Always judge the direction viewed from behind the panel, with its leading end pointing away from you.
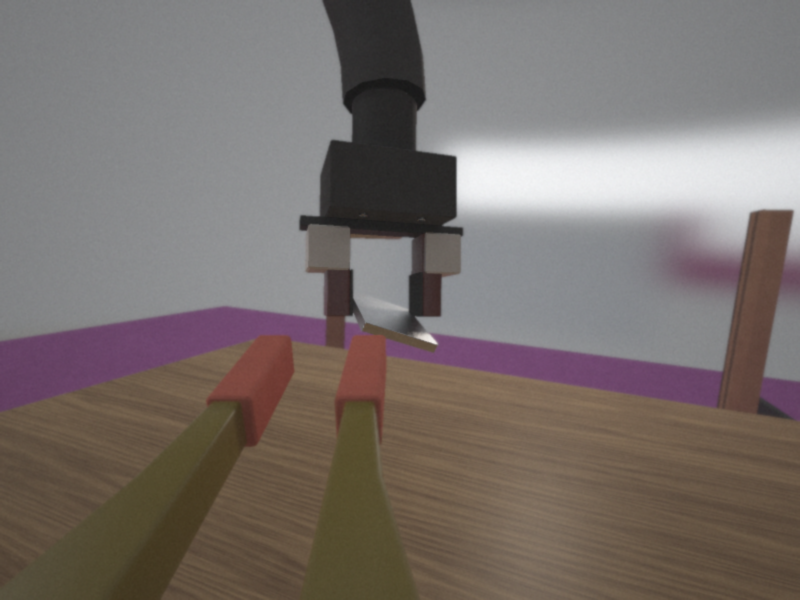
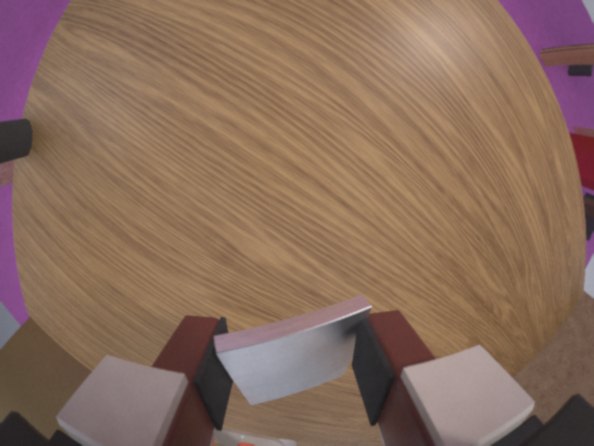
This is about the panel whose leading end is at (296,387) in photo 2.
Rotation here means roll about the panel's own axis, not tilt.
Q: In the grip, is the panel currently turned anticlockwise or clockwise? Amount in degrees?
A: Anticlockwise, 18 deg
